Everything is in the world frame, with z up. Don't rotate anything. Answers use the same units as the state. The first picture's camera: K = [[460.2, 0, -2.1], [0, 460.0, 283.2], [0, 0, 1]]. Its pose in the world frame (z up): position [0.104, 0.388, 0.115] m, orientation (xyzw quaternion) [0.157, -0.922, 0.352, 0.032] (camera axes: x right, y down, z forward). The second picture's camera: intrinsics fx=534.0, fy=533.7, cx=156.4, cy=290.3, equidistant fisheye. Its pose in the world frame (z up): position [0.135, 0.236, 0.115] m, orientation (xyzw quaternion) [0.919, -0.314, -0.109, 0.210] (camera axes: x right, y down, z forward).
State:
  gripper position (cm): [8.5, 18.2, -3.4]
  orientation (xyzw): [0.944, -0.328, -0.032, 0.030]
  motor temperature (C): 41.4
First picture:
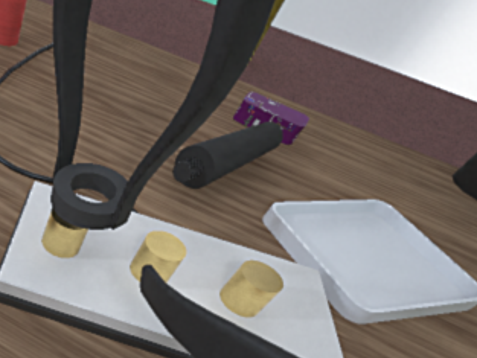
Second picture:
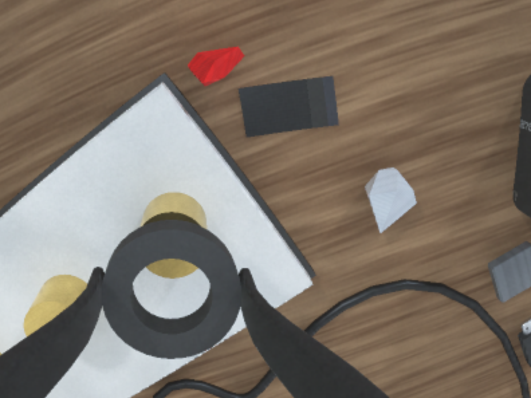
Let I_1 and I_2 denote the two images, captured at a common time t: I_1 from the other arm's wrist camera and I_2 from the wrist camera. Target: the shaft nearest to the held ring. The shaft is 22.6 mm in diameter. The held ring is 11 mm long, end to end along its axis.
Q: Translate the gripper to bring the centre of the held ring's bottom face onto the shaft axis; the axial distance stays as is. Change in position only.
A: [0.7, 0.9, 0.0]
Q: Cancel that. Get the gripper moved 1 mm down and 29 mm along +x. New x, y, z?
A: [11.4, 18.2, -3.5]
